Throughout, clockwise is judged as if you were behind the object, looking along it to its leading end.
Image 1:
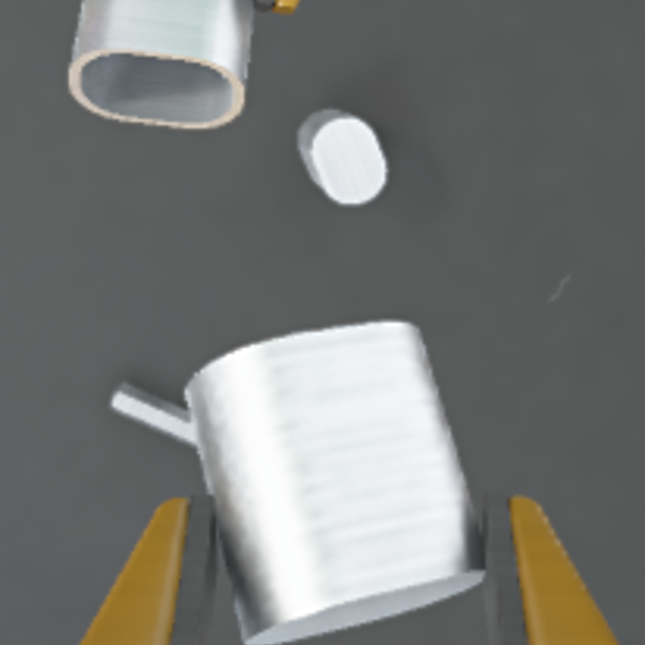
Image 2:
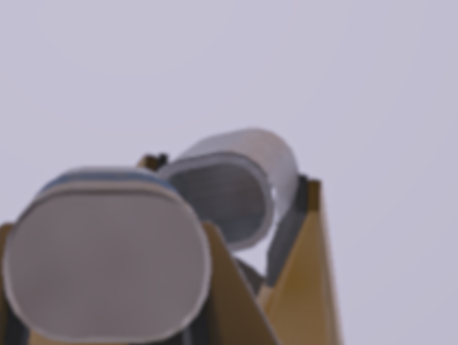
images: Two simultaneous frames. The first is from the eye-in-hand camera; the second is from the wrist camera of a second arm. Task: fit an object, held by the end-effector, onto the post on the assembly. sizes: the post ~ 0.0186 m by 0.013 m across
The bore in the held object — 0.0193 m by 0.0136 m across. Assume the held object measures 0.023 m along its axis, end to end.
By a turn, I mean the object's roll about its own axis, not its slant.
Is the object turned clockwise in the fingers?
yes
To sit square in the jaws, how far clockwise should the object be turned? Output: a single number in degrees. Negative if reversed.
-22.7
